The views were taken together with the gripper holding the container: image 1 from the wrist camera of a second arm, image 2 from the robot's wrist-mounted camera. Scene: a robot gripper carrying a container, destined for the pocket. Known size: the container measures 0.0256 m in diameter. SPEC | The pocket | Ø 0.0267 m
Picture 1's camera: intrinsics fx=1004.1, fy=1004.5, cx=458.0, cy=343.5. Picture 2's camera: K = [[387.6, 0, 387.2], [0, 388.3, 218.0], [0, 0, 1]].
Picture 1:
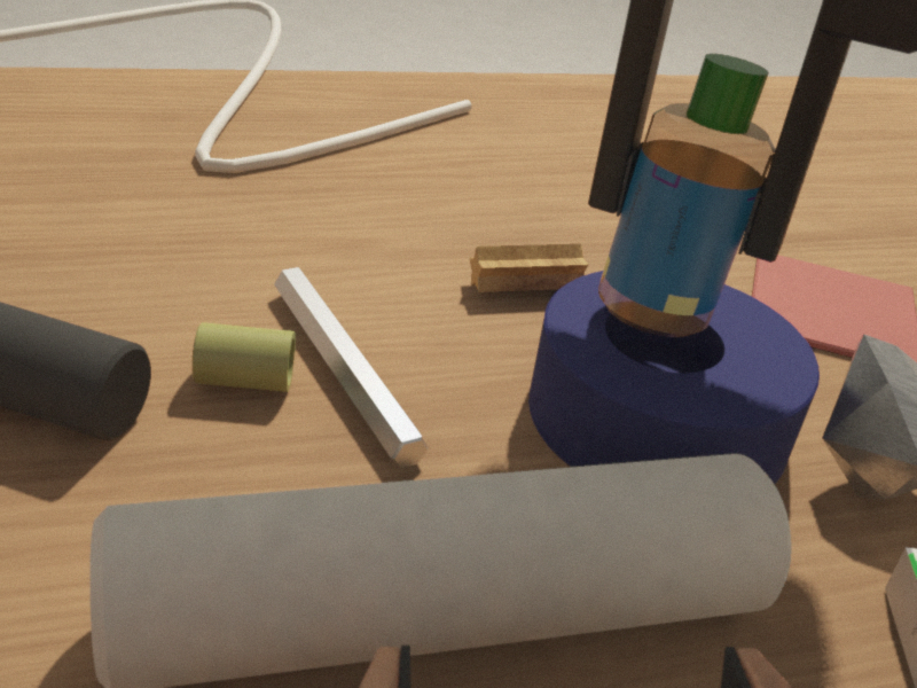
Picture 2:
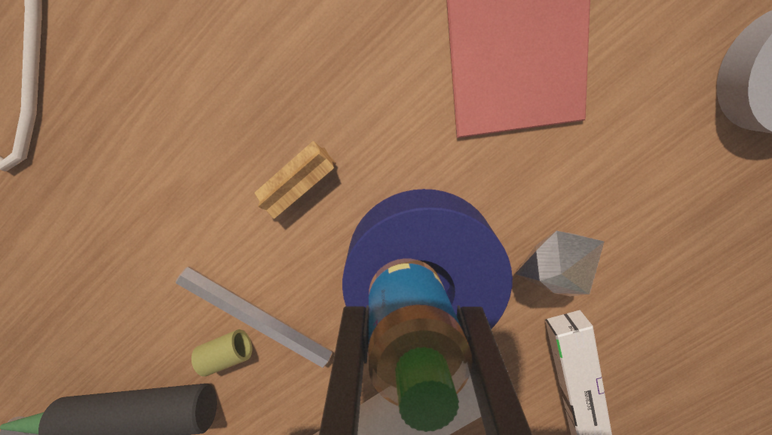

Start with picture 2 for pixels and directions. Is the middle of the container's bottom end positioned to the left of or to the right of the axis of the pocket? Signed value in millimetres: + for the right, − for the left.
-4

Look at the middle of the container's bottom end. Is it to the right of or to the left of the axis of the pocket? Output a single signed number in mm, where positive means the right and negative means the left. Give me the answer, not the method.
-4

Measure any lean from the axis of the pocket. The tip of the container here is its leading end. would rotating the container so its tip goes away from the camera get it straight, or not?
no

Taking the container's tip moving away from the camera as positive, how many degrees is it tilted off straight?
5.6°

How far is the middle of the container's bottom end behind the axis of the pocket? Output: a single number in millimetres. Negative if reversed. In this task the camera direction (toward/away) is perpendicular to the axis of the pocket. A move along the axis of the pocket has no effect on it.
-4

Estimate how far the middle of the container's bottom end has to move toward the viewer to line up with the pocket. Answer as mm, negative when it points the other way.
-4

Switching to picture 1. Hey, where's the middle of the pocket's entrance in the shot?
[664, 336]

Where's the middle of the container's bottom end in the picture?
[651, 311]

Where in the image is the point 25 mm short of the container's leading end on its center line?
[686, 209]

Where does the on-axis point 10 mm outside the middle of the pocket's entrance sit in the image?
[675, 298]

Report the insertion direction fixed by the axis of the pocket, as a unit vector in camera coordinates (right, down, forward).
[-0.12, 0.82, 0.57]

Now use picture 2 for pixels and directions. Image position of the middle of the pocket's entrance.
[418, 293]

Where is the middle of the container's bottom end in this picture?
[405, 290]

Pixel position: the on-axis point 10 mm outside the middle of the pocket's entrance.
[420, 309]

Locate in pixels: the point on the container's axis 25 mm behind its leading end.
[413, 328]

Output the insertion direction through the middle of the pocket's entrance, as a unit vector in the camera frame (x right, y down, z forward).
[0.00, -0.35, 0.94]

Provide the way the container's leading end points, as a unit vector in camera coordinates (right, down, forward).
[-0.04, -0.25, 0.97]

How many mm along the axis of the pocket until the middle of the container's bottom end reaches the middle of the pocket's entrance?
3 mm

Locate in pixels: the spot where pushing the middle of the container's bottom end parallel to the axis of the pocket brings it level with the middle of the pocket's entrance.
[404, 286]

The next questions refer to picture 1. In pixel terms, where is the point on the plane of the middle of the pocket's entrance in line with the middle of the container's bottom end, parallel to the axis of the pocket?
[647, 323]

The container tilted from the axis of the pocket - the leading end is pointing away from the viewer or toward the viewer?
Toward

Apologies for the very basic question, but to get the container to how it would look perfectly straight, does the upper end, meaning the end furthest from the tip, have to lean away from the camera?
No

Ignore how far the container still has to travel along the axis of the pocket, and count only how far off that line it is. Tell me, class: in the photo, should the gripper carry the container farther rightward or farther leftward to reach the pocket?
It should carry it farther rightward.
